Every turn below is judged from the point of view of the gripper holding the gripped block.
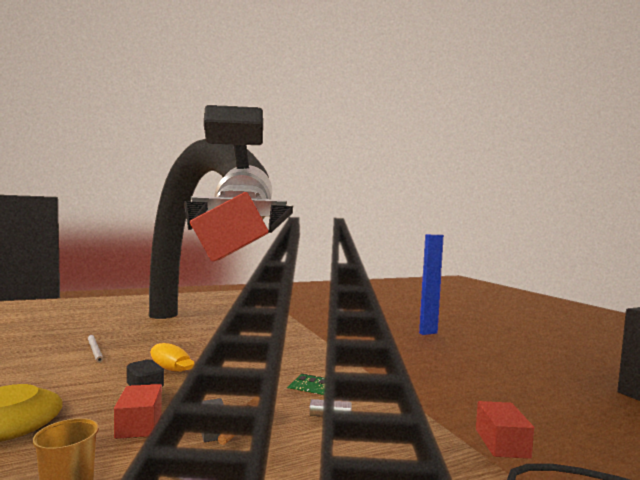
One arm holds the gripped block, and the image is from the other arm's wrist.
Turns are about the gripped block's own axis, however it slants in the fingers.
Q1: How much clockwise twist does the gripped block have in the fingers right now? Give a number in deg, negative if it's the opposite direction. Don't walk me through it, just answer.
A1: 31

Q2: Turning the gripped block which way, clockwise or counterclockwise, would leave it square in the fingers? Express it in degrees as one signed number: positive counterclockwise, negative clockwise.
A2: 31
